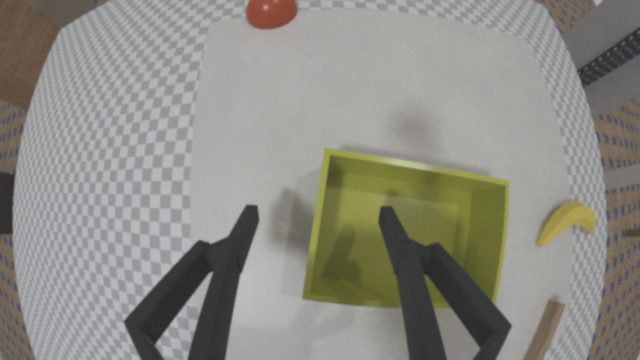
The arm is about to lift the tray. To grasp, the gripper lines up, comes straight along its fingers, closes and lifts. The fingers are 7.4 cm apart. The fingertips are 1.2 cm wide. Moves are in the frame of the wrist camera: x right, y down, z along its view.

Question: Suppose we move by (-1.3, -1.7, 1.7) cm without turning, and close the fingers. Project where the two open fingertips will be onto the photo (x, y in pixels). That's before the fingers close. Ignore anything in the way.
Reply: (245, 184) and (354, 186)

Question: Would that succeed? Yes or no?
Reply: Yes

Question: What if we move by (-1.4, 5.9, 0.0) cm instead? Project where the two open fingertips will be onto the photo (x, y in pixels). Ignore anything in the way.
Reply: (243, 298) and (354, 302)

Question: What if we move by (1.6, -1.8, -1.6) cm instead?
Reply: (279, 185) and (413, 186)
